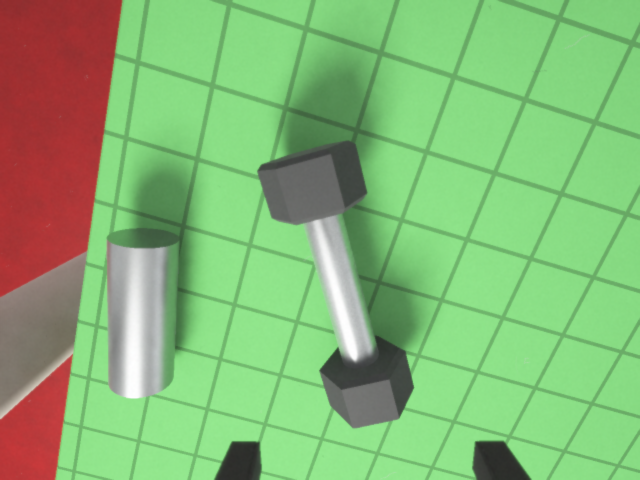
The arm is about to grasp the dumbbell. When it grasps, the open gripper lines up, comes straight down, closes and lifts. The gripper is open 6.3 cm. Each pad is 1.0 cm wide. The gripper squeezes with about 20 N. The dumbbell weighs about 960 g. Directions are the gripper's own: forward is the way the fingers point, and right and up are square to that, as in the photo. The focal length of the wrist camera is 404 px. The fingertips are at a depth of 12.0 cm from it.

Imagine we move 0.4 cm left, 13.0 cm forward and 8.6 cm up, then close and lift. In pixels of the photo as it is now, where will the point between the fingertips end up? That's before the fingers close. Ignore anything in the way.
(338, 139)

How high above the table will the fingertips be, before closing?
2.8 cm

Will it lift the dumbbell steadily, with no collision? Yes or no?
No

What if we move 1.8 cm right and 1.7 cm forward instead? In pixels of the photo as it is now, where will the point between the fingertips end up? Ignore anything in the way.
(415, 415)

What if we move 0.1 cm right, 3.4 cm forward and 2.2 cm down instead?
(361, 431)

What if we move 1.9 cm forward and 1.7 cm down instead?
(361, 449)
